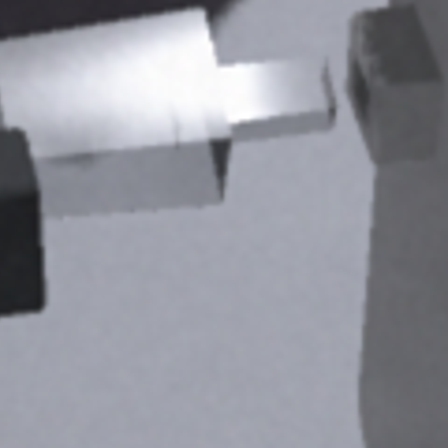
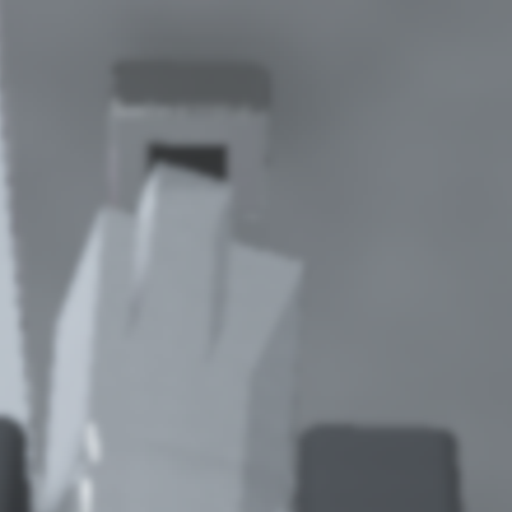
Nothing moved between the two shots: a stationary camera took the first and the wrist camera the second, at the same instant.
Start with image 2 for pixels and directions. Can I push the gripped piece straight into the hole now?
No. Turn the gripped piece 18° counterclockwise, as seen from its rear end. Then slide it straight in.
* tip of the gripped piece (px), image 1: [329, 93]
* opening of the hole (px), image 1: [360, 89]
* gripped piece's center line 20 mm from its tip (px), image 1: [66, 125]
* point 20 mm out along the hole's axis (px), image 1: [99, 121]
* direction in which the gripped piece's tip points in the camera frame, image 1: [0.98, -0.16, 0.14]
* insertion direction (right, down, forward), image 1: [0.98, -0.16, 0.14]
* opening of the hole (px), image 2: [187, 166]
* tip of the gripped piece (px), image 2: [186, 192]
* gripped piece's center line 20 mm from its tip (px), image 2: [167, 444]
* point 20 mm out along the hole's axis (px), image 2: [168, 409]
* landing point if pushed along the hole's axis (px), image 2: [188, 166]
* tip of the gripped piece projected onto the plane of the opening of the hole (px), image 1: [361, 89]
